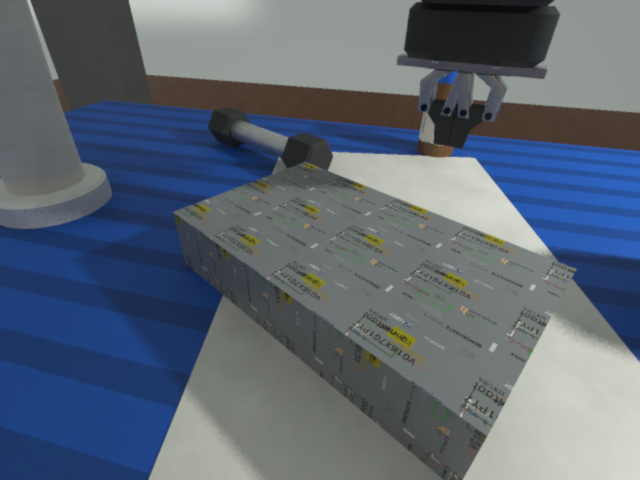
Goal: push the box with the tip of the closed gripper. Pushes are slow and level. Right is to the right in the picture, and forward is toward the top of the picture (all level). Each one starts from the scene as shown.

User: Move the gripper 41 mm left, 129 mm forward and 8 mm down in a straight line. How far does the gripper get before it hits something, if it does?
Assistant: All the way

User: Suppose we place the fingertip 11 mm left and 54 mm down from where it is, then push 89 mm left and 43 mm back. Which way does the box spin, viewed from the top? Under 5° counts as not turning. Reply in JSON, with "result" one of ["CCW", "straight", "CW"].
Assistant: {"result": "CCW"}

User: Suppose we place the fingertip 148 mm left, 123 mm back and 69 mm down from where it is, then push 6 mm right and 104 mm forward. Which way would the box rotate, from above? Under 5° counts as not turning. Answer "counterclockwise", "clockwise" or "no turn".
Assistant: clockwise

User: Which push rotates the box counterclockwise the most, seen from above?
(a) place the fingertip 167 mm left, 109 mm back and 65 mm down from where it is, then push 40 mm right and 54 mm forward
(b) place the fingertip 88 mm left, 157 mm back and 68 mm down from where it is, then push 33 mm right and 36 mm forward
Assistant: (b)

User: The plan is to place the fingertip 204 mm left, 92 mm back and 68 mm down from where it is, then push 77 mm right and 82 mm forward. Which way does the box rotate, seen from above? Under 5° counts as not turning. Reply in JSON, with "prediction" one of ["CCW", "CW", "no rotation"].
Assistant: {"prediction": "CW"}

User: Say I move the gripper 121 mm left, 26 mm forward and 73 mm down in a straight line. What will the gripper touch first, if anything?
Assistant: The box

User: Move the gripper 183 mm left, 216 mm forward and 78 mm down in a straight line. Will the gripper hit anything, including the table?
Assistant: Yes.
